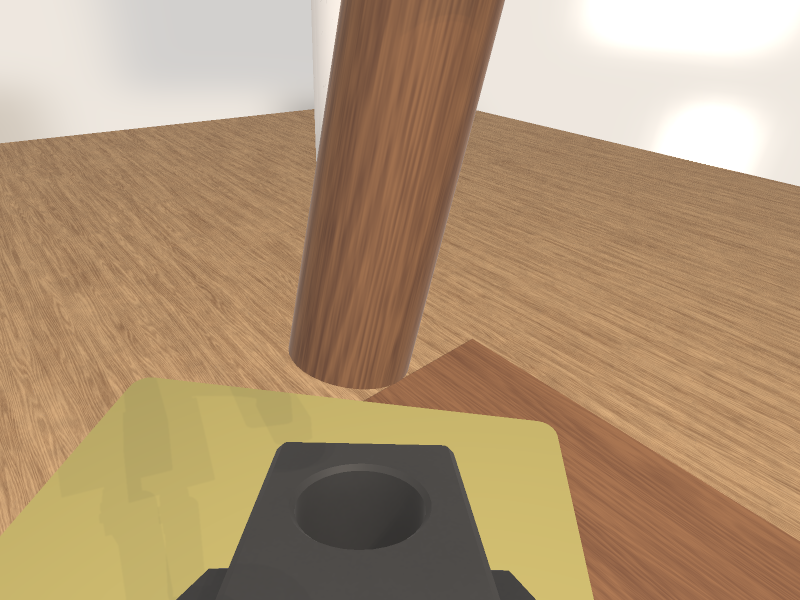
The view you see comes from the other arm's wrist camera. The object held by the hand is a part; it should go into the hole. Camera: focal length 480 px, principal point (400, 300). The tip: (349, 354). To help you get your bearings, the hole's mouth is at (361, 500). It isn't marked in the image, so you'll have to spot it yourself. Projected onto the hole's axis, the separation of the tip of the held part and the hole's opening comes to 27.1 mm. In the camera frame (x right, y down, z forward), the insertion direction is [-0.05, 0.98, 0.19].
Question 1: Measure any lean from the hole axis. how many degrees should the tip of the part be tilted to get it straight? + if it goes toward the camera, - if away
+12°
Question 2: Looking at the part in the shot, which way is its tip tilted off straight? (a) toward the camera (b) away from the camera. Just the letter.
b
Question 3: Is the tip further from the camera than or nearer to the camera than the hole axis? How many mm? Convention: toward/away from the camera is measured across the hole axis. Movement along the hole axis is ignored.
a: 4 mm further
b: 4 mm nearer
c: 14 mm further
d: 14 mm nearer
b
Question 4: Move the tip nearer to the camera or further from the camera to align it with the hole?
Further
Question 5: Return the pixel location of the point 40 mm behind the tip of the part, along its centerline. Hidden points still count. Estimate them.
(409, 66)
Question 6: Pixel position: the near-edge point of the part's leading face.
(345, 387)
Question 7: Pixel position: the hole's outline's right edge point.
(425, 500)
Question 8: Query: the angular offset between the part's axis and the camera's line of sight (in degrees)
61°
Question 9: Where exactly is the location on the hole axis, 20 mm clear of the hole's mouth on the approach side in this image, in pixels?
(365, 389)
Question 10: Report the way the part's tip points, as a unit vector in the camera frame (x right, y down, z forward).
[-0.22, 0.90, 0.37]
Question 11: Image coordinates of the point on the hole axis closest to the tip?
(366, 346)
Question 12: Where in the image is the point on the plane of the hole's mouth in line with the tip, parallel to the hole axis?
(344, 516)
